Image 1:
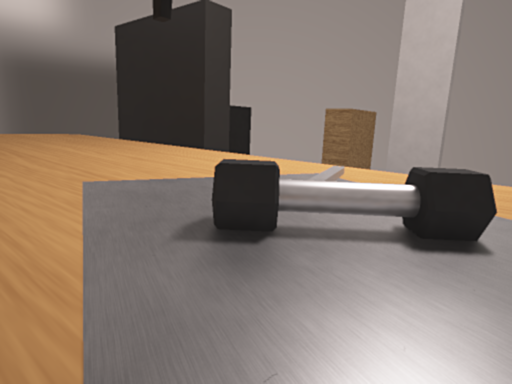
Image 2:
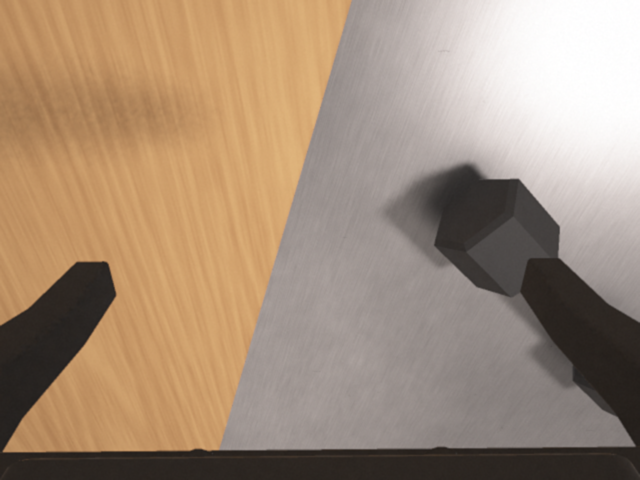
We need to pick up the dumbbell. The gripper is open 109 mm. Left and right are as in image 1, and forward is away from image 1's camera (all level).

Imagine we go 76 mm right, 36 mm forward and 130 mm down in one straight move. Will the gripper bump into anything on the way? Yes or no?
No
